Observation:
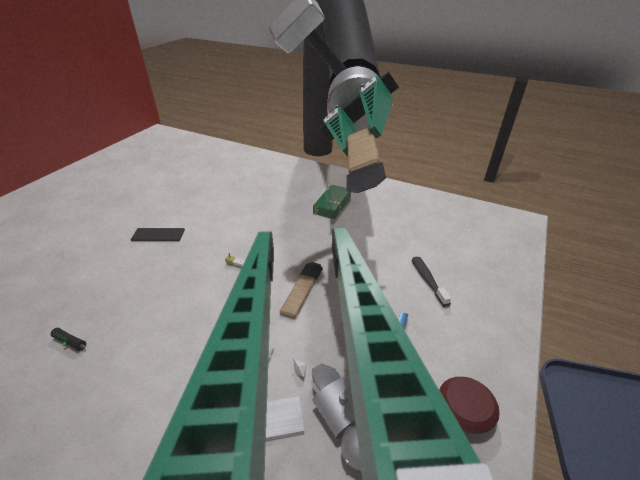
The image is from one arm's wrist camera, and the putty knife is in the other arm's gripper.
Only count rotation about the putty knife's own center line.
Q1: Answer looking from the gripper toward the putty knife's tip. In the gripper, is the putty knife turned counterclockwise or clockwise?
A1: counterclockwise
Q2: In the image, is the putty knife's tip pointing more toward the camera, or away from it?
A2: toward
